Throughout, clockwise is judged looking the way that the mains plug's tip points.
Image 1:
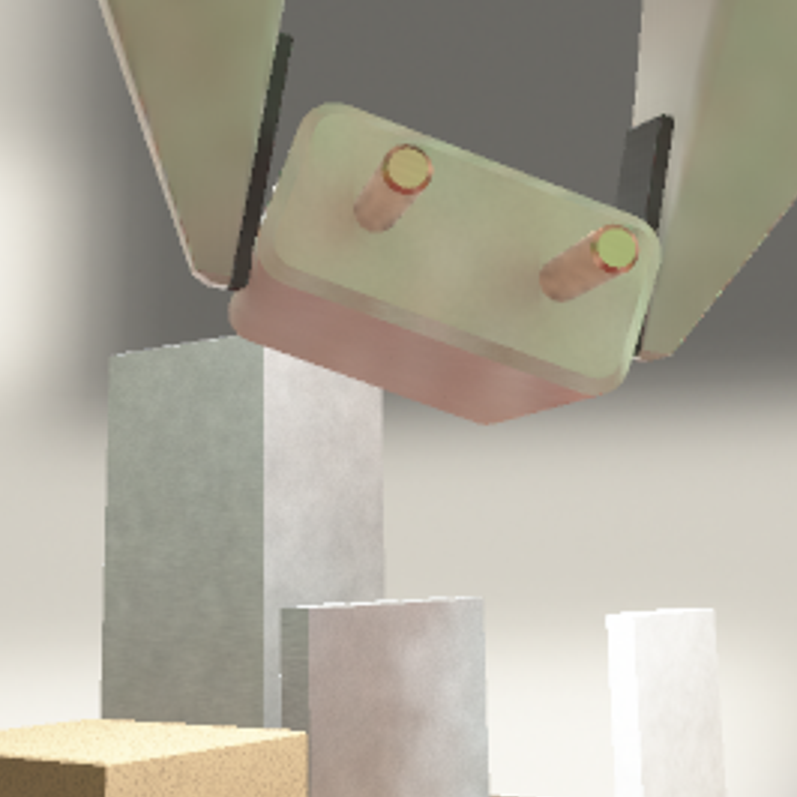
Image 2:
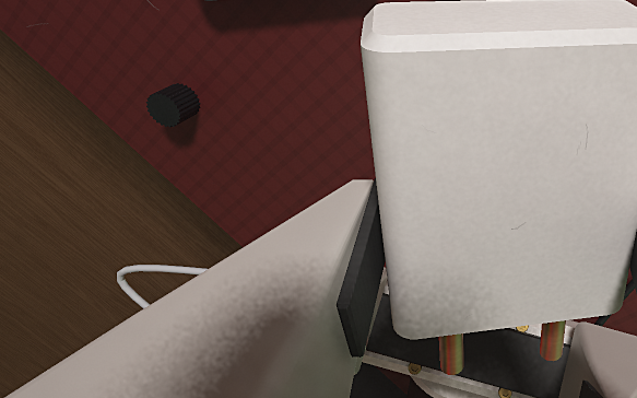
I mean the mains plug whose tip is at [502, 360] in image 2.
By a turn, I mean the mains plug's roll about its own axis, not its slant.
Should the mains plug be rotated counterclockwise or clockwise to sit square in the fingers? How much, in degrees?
Clockwise, 10 degrees
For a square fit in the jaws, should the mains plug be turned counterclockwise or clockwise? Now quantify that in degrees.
Clockwise, 10 degrees
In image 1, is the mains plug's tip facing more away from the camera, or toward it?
Toward
